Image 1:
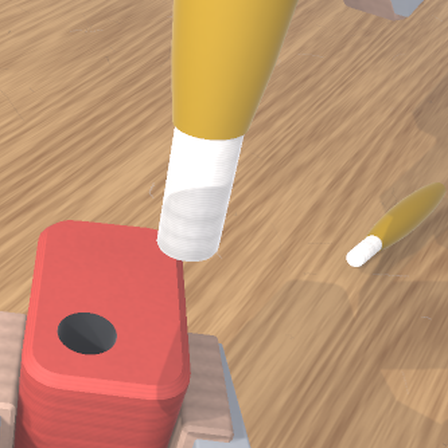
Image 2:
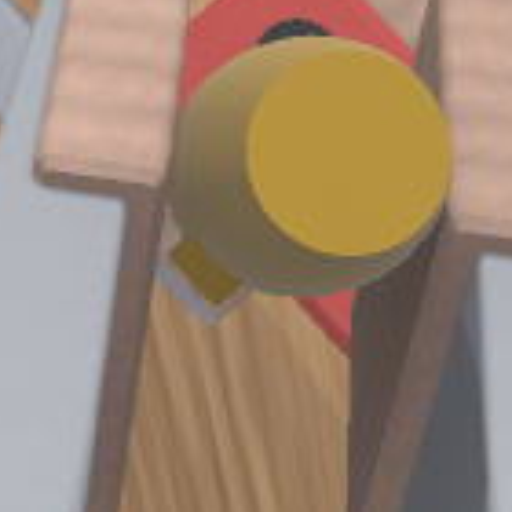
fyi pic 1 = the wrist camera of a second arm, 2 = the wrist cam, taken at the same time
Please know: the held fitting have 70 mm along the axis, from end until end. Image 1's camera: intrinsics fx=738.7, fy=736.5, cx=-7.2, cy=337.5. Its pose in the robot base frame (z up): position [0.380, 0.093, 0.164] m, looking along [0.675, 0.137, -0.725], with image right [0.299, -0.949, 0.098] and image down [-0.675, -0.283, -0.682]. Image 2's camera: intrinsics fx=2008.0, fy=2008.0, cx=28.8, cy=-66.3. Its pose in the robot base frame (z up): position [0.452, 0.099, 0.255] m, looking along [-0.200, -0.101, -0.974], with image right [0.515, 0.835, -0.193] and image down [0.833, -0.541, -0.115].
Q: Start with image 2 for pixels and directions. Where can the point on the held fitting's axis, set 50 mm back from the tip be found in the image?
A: [300, 167]

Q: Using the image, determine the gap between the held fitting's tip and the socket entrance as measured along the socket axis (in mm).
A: 11 mm

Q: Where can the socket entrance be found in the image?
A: [297, 64]

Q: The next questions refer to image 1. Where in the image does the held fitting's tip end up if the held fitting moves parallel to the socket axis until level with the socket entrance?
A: [167, 315]

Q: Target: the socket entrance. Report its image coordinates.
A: [87, 332]

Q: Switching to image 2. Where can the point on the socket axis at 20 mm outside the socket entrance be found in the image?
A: [294, 34]

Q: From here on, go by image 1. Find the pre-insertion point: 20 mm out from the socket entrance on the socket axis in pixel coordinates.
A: [113, 185]

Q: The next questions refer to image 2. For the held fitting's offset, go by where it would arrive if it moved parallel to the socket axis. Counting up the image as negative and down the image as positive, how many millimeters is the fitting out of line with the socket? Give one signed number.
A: +9 mm

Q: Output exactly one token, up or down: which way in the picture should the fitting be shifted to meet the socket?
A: up

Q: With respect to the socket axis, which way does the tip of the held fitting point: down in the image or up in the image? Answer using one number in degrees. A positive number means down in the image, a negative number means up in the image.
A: -1

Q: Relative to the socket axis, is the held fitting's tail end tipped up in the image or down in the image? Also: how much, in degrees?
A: Down, 1°

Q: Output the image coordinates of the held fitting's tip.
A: [239, 187]

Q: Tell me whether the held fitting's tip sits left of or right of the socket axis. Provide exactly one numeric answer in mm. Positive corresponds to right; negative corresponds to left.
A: -4

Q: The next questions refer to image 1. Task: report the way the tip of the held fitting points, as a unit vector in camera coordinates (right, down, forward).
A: [0.01, 0.75, 0.66]

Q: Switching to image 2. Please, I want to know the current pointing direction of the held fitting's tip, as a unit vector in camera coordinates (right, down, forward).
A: [0.05, 0.14, 0.99]

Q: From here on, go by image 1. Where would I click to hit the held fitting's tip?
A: [187, 245]

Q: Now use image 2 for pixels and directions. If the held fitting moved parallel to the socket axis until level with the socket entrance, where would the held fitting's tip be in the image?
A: [244, 192]

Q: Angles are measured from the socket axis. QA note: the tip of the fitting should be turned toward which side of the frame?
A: Right

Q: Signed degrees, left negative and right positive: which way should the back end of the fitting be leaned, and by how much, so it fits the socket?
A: -5°

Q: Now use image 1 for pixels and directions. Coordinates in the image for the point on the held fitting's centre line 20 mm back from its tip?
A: [223, 58]

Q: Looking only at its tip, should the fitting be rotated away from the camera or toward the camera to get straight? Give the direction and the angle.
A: Away from the camera, 4°

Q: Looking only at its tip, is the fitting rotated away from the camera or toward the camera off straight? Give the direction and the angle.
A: Toward the camera, 4°

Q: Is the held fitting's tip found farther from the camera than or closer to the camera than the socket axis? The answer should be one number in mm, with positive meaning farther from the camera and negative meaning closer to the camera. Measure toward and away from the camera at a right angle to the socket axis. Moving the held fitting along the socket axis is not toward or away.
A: 6

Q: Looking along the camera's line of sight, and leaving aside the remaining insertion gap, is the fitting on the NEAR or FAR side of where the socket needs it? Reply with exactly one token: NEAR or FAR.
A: FAR
